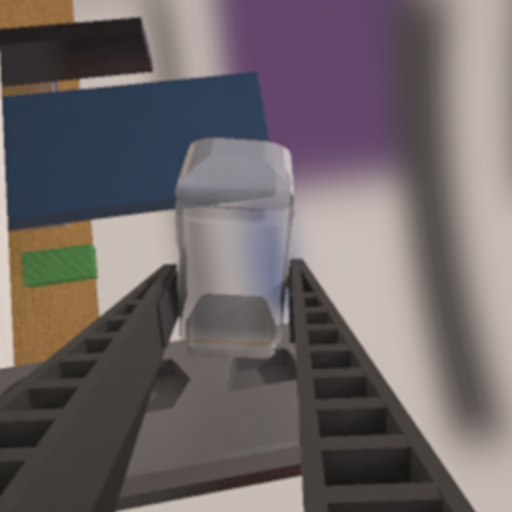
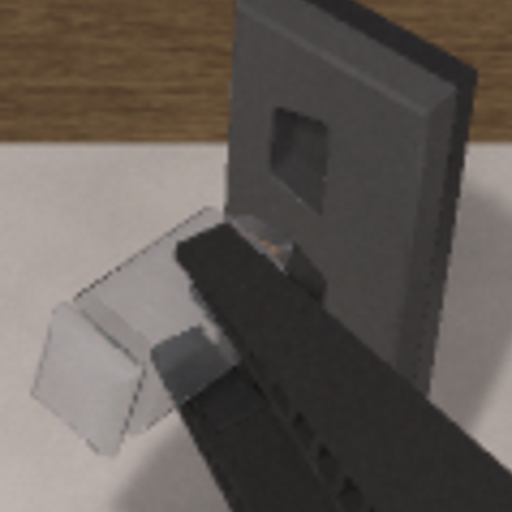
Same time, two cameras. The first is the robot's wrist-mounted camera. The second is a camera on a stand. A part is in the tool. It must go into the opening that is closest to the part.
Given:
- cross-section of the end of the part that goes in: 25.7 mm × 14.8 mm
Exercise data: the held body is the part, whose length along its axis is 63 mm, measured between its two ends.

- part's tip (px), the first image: (231, 340)
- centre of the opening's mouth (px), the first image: (262, 367)
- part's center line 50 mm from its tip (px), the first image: (236, 195)
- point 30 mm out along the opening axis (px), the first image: (256, 301)
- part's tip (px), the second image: (257, 260)
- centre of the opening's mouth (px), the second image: (298, 156)
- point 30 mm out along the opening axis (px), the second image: (209, 230)
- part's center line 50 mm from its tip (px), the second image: (105, 367)
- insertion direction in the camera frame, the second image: [0.67, -0.63, 0.39]
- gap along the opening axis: 22.7 mm
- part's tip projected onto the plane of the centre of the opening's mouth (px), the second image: (322, 204)
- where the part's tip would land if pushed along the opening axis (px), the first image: (237, 389)
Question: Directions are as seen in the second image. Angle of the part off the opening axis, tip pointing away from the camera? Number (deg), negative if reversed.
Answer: 6
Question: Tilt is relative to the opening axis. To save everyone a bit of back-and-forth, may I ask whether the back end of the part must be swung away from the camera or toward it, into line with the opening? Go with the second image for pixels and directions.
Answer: Away
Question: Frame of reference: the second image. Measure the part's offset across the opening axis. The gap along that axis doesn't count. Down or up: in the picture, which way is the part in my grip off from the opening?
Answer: down
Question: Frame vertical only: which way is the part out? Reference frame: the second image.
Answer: Toward the bottom
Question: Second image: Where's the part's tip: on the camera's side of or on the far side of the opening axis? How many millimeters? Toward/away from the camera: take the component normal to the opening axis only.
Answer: far side, 3.9 mm
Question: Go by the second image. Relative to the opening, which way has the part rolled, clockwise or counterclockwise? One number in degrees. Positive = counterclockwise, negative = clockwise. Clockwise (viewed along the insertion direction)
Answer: -9
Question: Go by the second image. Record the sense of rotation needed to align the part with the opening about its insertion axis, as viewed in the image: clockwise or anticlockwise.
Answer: anticlockwise
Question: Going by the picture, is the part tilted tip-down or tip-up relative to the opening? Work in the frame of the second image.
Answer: tip-down
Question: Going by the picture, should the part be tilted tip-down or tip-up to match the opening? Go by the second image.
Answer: tip-up
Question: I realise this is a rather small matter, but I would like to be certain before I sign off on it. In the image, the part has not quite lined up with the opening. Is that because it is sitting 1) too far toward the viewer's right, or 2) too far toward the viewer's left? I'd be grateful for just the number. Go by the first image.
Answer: 2
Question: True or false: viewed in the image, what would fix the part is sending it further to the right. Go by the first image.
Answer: True
